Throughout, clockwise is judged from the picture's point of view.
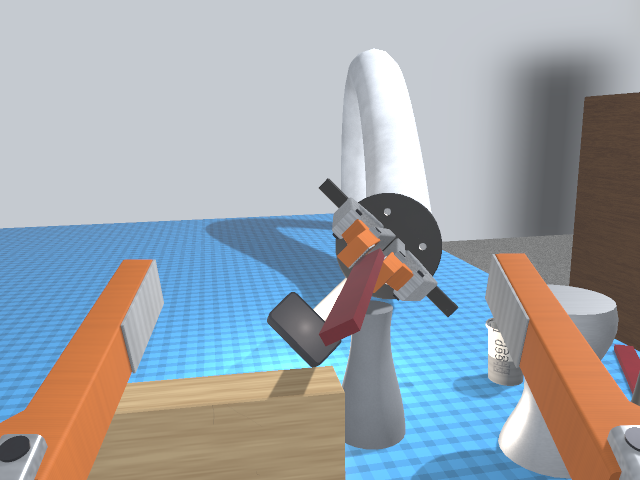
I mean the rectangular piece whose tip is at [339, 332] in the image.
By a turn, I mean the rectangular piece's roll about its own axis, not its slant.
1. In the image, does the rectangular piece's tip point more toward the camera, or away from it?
Toward

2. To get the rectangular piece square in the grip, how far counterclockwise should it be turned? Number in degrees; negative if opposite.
18.2

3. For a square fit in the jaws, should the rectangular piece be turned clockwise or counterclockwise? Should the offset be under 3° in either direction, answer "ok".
Counterclockwise
